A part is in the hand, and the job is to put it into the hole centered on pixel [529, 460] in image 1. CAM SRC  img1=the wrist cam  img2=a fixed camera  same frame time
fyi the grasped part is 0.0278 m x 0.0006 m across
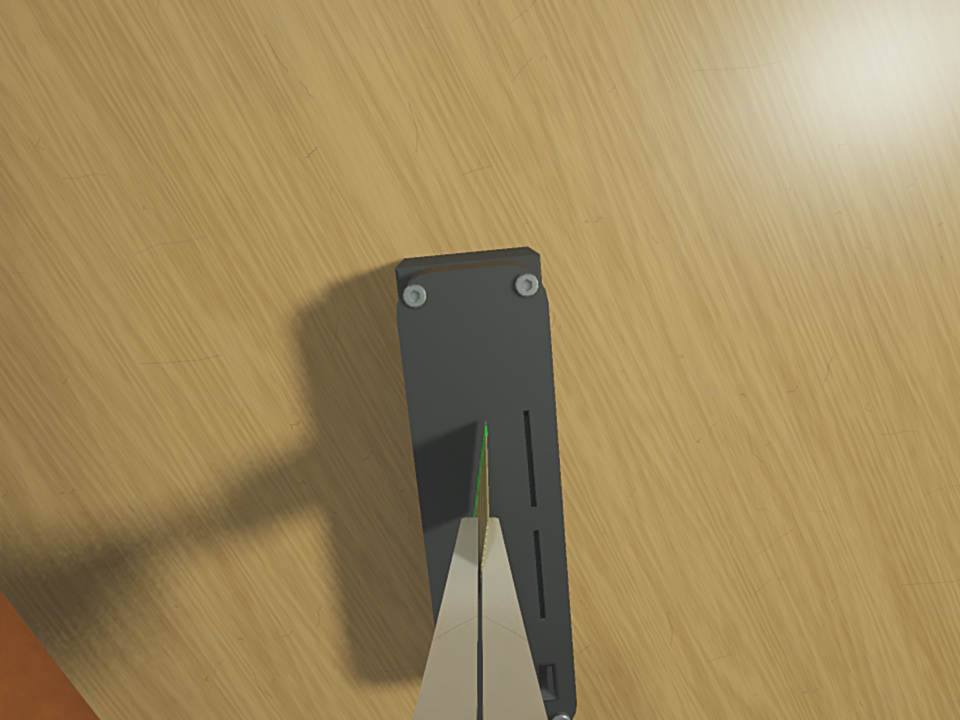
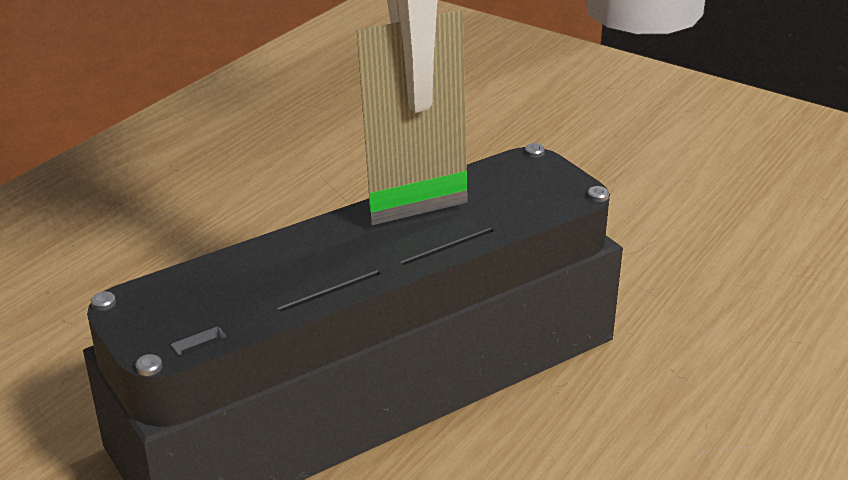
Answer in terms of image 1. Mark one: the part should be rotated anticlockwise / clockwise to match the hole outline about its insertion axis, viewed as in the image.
anticlockwise

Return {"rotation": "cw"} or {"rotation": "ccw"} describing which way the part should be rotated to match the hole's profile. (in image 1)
{"rotation": "ccw"}

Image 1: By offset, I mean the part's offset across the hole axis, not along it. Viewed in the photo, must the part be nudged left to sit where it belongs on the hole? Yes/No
No

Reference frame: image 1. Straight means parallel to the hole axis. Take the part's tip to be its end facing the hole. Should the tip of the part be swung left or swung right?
It should be swung left.

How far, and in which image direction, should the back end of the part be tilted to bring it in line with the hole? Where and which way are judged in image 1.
2° to the right

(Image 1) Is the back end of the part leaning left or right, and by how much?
Left, 2°

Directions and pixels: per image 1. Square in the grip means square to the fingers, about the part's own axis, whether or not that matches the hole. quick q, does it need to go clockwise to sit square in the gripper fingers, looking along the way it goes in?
no

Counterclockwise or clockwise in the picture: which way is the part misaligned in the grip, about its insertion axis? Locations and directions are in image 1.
clockwise
